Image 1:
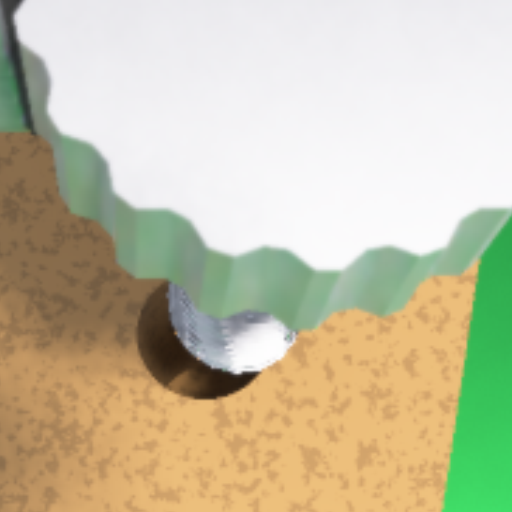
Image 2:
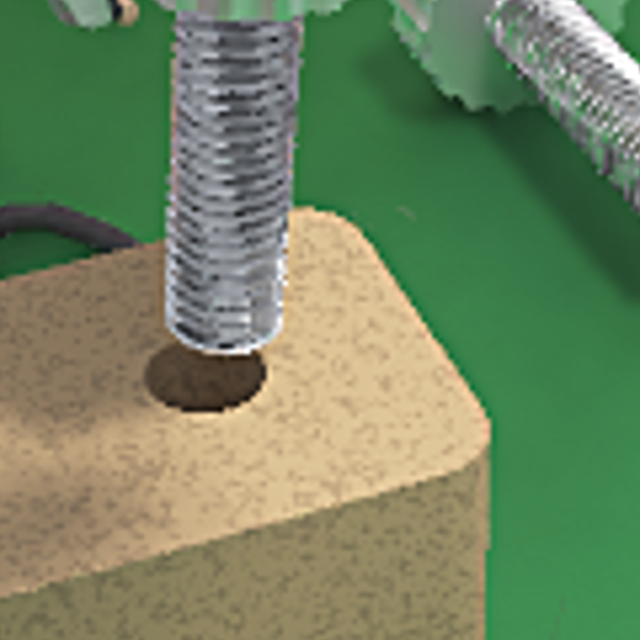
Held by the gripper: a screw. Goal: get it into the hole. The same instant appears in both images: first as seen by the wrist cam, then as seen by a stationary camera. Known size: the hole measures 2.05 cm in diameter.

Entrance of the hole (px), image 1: (205,333)
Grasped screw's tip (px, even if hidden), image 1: (236,307)
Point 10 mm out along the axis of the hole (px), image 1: (203,312)
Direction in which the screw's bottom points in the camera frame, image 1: [-0.09, 0.23, 0.97]
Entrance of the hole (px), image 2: (205,374)
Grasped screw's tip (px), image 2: (223,321)
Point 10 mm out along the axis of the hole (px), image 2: (202,327)
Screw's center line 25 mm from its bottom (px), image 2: (229,200)
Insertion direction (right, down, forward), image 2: [0.02, 0.74, 0.67]
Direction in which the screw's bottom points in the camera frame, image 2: [-0.06, 0.74, 0.67]
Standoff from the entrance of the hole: 8.4 mm
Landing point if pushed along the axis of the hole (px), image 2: (225,360)
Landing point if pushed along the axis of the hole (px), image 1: (236,325)
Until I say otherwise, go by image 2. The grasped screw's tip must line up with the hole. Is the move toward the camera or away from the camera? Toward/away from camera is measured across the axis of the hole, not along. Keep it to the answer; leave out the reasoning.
Toward
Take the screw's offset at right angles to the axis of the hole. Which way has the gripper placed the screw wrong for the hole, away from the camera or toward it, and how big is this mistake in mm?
Away from the camera, 3.4 mm.
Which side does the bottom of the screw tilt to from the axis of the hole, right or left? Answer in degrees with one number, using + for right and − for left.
-4
